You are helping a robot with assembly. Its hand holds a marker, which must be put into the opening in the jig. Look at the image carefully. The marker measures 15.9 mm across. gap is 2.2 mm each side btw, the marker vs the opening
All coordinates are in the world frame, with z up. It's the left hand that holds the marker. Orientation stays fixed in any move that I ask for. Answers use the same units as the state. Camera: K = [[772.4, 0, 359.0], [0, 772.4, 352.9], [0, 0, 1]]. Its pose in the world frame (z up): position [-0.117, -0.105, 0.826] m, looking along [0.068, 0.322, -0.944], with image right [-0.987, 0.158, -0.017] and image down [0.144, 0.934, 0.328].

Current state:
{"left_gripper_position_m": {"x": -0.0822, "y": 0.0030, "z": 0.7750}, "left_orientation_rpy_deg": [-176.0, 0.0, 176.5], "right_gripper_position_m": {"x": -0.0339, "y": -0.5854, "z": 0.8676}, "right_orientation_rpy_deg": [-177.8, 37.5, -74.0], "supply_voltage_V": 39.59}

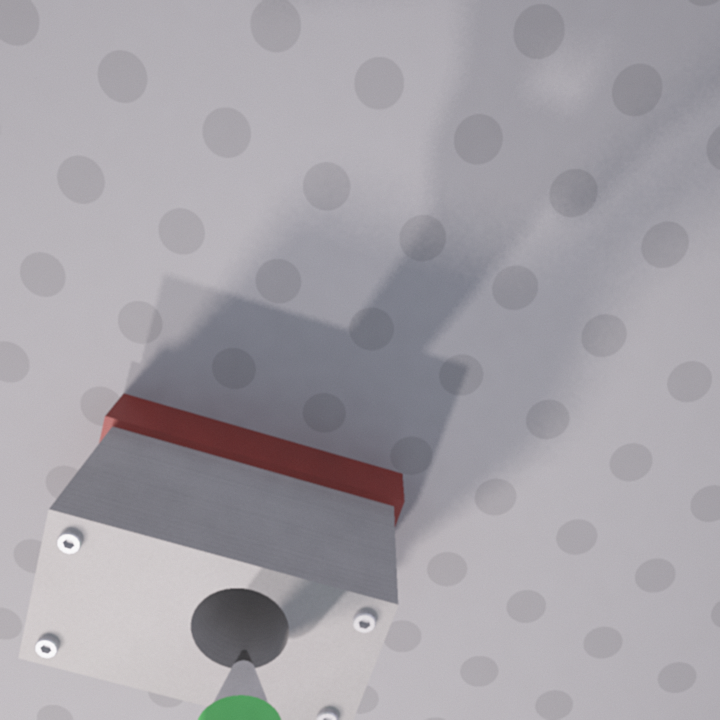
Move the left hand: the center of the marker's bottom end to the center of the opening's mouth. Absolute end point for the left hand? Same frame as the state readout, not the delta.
{"x": -0.0824, "y": -0.0027, "z": 0.7748}
